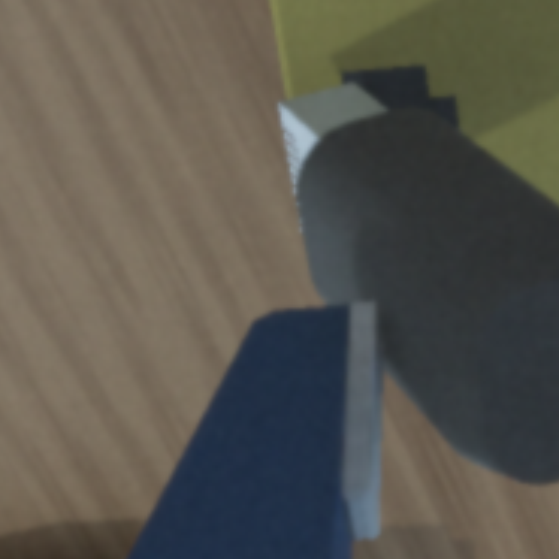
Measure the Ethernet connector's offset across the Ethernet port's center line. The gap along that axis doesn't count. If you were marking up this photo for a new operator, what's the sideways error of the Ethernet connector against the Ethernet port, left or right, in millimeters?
Left, 5 mm
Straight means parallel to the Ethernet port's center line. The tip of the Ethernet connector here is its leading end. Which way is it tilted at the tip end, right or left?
left
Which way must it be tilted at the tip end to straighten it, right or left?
right
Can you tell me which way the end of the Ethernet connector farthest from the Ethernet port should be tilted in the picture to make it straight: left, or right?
Left
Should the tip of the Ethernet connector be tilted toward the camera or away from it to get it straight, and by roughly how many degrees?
Toward the camera, 18°
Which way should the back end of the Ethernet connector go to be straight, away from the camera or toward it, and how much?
Away from the camera, 18 degrees.
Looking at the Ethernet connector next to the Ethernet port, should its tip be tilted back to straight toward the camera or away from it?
Its tip should be tilted back toward the camera.
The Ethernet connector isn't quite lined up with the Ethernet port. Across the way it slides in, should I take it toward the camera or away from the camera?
toward
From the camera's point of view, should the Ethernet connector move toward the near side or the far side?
Toward the near side.
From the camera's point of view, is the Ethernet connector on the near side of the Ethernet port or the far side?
The far side.
